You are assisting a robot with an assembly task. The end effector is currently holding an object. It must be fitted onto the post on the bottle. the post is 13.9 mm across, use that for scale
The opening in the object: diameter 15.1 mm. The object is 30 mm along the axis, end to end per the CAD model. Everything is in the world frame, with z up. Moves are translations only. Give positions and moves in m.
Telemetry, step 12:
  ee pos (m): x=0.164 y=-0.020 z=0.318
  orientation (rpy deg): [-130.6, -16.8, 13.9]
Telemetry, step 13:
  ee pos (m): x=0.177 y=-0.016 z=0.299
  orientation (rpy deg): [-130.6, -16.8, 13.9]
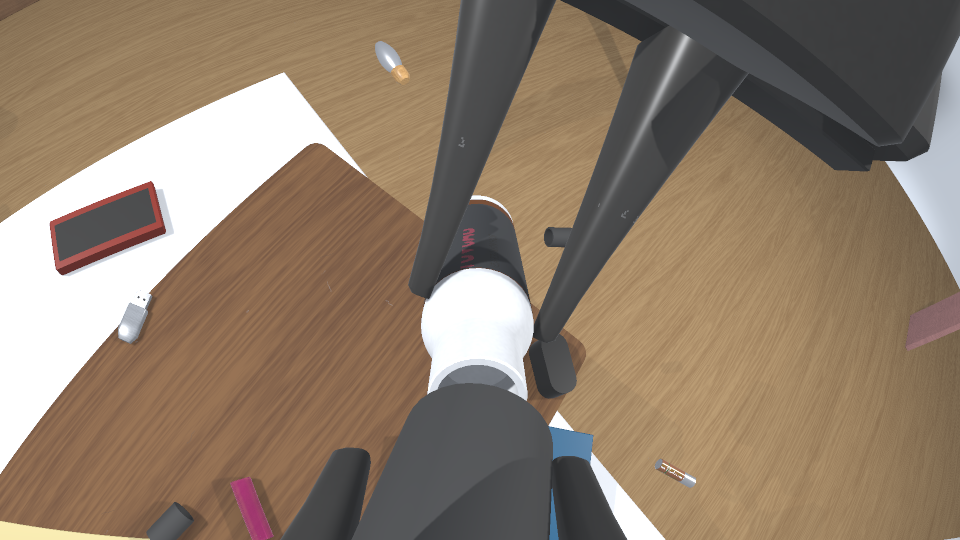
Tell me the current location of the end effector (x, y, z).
x=0.177 y=-0.016 z=0.299
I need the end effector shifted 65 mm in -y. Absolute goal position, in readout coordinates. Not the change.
x=0.177 y=-0.081 z=0.299
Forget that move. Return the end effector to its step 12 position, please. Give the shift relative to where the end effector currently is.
x=-0.013 y=-0.004 z=0.019
